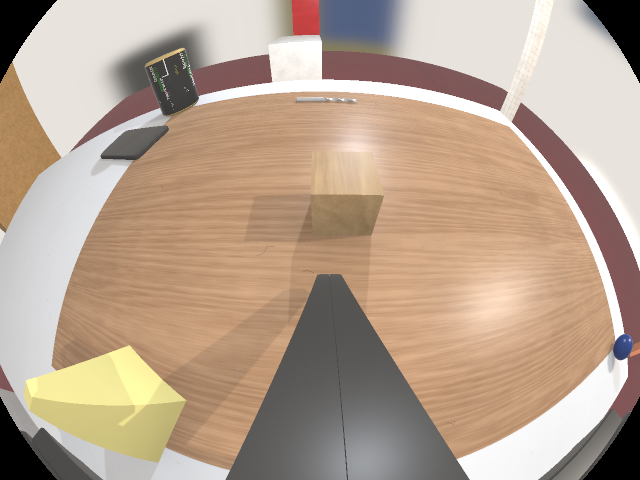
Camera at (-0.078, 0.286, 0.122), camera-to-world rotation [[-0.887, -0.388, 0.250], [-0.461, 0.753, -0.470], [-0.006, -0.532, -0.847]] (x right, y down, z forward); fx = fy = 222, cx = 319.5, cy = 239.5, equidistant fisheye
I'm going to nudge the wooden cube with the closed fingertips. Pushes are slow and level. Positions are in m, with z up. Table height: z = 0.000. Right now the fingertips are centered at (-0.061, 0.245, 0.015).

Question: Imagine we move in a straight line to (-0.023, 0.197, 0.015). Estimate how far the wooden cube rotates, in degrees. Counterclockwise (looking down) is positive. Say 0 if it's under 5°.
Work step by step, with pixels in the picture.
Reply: The push goes from (329, 276) to (310, 193).
In the picture, it goes mostly up.
The center of mass is at (342, 193). Projected to the push's height, it's at (342, 198).
The push's line passes left of the center of mass.
Pushing up, left of the center of mass, turns it clockwise.
Answer: -40
